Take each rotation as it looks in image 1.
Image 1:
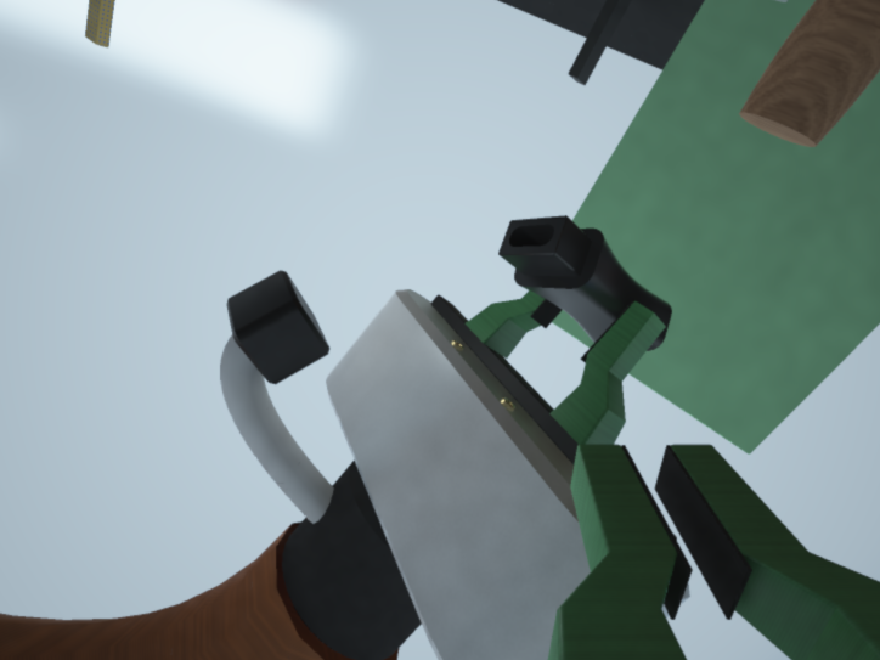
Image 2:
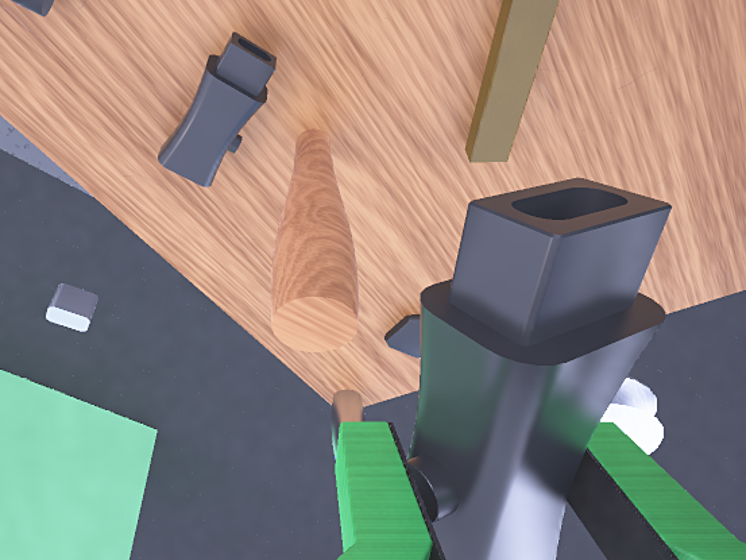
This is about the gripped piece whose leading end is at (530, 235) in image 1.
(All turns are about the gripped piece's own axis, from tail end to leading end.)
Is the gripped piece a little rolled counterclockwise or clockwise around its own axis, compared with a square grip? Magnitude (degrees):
26° counterclockwise

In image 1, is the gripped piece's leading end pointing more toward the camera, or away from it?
toward

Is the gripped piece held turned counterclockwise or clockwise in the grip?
counterclockwise
